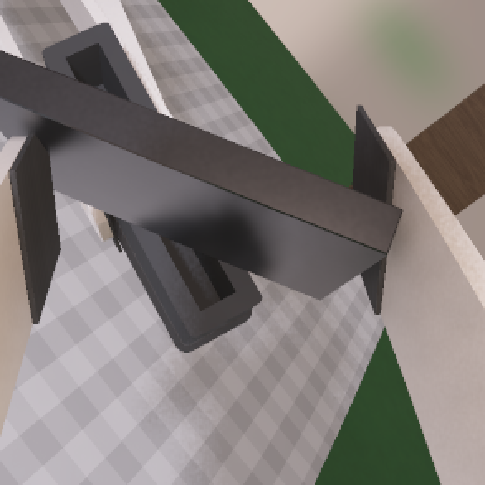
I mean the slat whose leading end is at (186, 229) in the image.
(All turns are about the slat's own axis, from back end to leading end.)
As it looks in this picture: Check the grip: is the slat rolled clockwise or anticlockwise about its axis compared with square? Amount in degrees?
Clockwise, 24°
